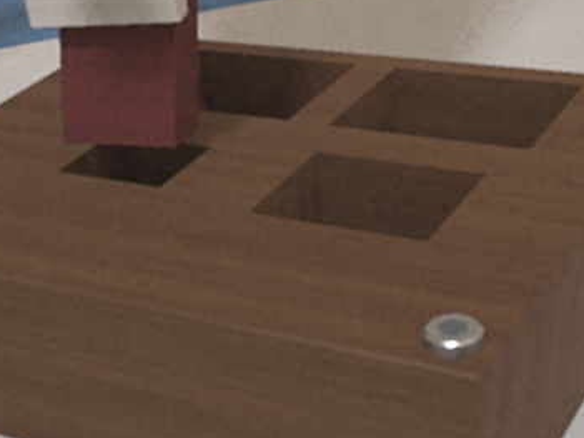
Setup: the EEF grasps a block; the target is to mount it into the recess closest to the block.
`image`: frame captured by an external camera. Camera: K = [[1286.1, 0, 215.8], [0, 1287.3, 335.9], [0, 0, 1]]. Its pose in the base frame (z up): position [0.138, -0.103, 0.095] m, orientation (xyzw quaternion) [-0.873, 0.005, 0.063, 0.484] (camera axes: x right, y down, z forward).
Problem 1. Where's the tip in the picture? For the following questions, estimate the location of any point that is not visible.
[132, 137]
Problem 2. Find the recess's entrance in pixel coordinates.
[134, 159]
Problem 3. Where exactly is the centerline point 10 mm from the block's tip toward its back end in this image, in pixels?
[130, 72]
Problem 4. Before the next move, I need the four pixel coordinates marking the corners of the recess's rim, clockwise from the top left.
[56, 171], [111, 133], [212, 147], [159, 187]
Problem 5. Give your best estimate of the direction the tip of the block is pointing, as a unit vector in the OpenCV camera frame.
[0.00, 0.94, 0.33]
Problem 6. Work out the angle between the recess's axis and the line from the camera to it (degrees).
67
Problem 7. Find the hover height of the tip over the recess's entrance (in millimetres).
4
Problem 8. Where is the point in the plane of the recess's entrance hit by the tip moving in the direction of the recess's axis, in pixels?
[135, 160]
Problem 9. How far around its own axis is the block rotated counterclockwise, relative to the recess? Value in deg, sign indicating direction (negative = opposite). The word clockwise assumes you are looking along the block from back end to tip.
18
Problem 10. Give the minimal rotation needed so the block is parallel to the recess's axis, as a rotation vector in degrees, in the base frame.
[13, -6, 0]
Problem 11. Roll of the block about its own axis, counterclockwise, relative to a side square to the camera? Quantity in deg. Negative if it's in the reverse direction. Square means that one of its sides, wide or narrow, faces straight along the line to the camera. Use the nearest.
-18
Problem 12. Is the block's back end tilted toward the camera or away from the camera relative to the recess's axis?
away
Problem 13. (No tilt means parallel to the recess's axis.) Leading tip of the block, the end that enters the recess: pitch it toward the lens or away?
Away
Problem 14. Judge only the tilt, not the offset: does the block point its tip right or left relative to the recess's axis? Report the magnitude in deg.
8 degrees left
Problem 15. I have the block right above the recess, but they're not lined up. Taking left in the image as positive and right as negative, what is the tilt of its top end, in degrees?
-8°
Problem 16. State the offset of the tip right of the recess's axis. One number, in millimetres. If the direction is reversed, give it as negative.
0
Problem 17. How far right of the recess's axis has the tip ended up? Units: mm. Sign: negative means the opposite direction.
0
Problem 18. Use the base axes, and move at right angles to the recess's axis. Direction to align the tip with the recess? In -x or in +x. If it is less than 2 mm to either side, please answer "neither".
neither
